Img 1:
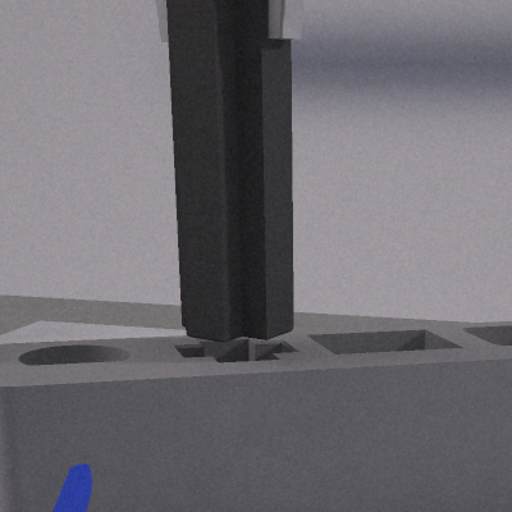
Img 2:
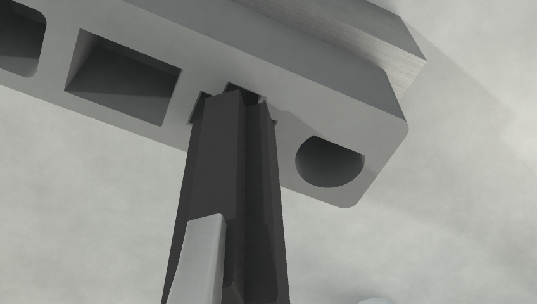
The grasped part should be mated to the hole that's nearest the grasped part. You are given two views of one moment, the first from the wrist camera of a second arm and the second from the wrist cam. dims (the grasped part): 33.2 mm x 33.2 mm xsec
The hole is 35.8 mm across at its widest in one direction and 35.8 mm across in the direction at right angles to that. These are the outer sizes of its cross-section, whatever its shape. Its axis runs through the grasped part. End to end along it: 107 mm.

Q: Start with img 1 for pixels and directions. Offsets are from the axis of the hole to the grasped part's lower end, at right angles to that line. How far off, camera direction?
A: 4 mm too close to the camera.
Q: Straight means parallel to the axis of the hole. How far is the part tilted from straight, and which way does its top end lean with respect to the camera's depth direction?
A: 2 degrees, top end toward the camera
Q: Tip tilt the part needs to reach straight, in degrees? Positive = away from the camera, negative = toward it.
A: -2°
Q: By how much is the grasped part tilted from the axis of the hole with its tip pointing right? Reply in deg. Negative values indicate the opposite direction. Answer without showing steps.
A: 1
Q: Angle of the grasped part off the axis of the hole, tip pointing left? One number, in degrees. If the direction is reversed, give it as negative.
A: -1
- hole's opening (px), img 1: (235, 348)
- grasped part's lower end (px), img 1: (237, 330)
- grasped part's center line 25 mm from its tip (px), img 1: (235, 250)
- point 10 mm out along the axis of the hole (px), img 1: (235, 317)
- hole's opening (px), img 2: (231, 122)
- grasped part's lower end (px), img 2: (234, 124)
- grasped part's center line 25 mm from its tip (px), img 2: (233, 156)
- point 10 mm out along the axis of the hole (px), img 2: (230, 134)
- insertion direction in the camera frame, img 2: [0.00, -0.57, 0.82]
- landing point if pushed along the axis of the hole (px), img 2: (235, 116)
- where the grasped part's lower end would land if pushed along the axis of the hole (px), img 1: (237, 350)
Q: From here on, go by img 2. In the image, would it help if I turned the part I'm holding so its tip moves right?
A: Yes
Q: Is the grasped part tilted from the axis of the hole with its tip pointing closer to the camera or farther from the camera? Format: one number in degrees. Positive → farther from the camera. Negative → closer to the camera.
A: 1
